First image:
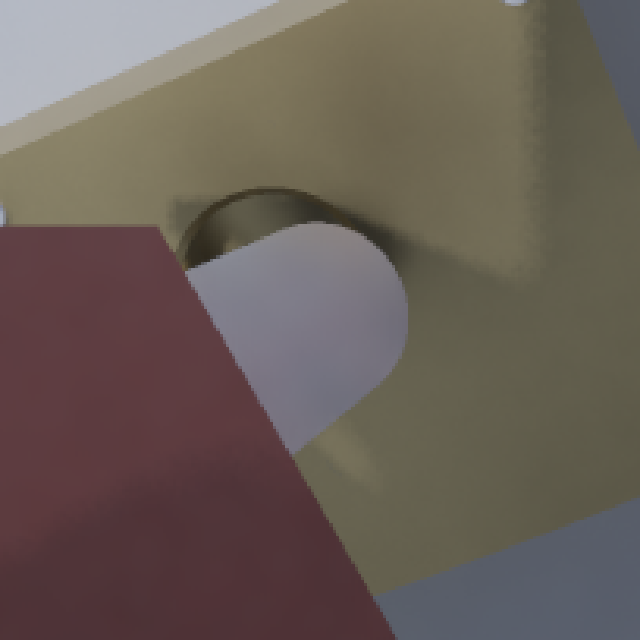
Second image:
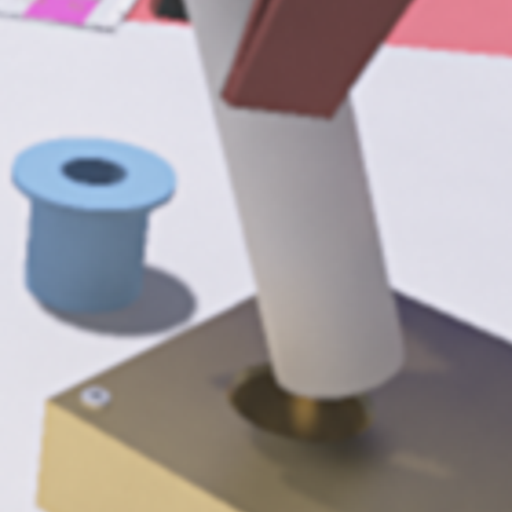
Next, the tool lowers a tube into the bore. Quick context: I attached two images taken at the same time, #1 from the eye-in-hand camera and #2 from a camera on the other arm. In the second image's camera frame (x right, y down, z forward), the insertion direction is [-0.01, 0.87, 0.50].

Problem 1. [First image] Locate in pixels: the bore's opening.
(272,287)

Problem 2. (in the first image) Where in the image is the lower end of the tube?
(320,313)

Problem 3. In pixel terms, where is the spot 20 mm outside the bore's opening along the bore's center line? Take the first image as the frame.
(259,359)

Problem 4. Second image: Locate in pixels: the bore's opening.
(300,400)

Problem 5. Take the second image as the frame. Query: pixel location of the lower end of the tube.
(339,362)

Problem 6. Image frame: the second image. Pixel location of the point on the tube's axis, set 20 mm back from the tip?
(314,250)

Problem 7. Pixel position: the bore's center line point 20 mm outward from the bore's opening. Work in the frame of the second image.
(320,289)

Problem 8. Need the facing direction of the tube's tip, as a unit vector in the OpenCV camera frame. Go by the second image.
[0.32, 0.86, 0.41]

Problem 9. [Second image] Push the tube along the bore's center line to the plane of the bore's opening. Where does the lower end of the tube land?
(332,397)

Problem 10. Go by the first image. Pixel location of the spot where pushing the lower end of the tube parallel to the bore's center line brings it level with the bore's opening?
(322,292)

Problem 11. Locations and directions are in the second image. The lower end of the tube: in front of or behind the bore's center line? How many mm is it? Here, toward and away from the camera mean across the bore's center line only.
2.7 mm behind

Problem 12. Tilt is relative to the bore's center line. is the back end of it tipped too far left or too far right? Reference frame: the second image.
left

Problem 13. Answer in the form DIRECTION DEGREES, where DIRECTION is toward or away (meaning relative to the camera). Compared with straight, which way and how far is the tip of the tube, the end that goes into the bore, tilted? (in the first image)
away 7

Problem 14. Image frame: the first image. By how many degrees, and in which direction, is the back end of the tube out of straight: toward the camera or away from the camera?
7°, toward the camera

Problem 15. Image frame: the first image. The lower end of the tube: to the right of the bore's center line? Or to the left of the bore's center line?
right
